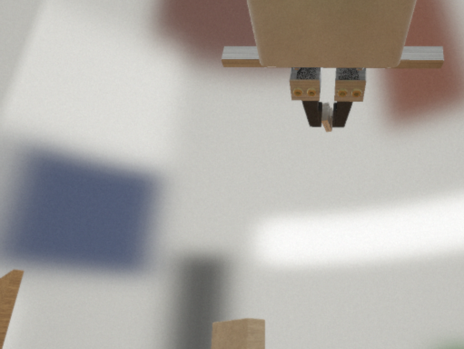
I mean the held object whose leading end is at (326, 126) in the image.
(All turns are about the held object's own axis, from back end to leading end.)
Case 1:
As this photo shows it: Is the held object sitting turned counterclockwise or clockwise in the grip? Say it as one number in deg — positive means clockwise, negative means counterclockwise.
-16
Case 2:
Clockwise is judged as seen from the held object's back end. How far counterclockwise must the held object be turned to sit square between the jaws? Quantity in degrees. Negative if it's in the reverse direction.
16
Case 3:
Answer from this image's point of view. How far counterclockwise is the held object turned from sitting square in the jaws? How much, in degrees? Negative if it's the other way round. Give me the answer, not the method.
16
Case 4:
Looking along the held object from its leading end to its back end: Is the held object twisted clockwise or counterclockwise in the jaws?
Counterclockwise
